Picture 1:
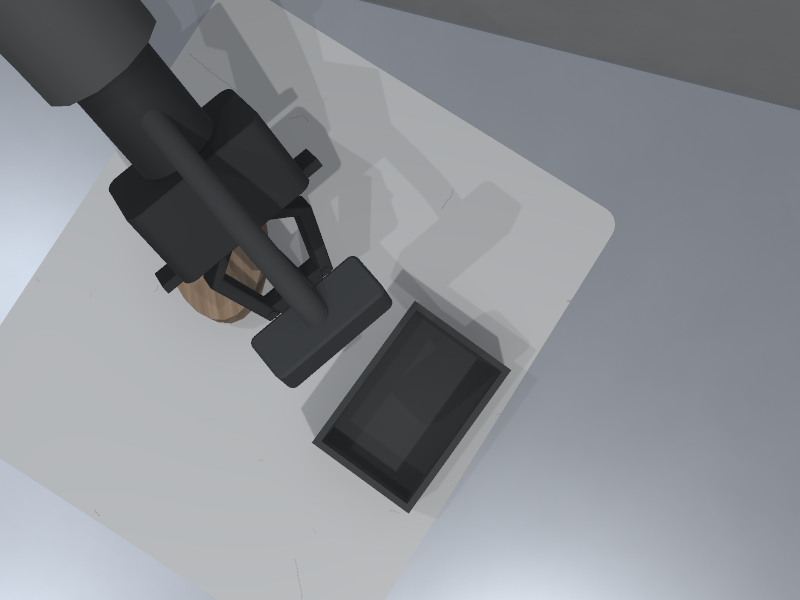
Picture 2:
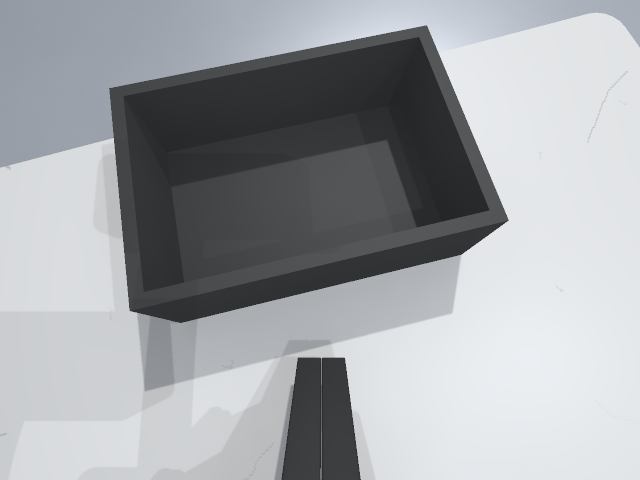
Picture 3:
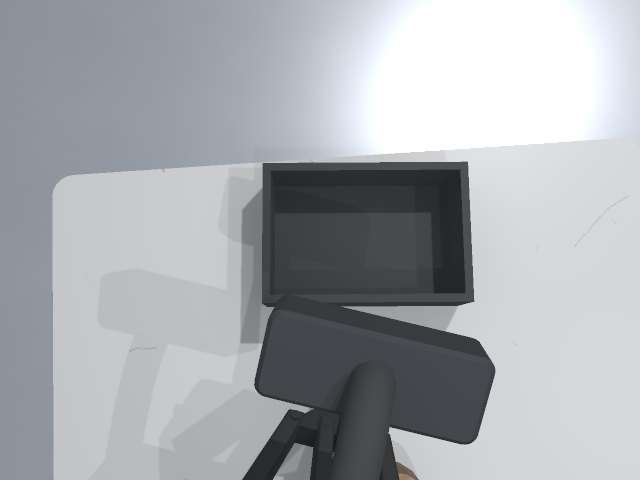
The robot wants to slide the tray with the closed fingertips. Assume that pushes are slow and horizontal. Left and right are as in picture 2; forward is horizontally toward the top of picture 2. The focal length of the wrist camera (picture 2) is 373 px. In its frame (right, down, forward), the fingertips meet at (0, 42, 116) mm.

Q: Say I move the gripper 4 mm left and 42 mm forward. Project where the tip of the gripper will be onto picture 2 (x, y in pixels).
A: (310, 243)

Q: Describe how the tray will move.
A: It slides along with almost no turn.
